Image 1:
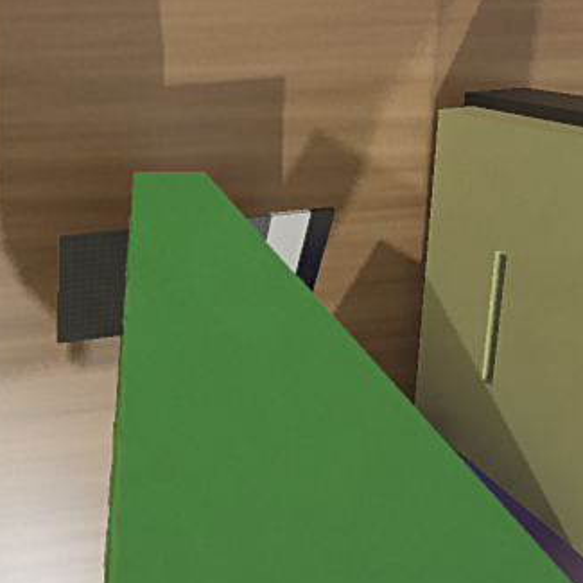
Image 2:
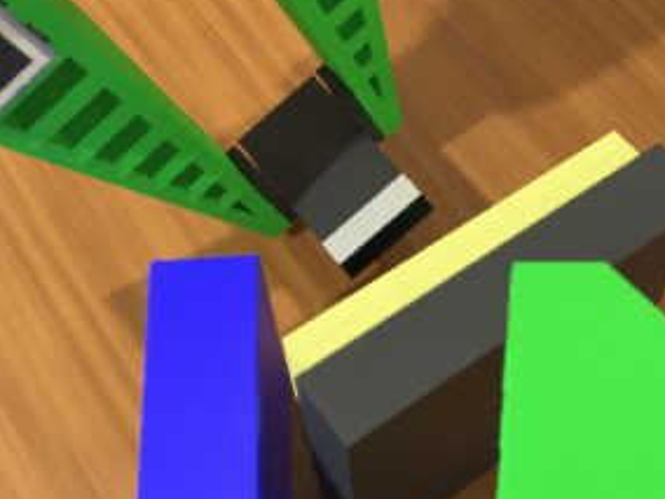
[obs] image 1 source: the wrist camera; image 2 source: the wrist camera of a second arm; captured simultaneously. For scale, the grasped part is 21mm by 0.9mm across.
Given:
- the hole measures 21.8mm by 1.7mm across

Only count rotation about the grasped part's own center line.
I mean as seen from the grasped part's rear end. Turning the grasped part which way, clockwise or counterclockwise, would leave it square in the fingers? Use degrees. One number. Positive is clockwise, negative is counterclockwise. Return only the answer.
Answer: 2

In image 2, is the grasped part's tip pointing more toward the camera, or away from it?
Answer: Toward
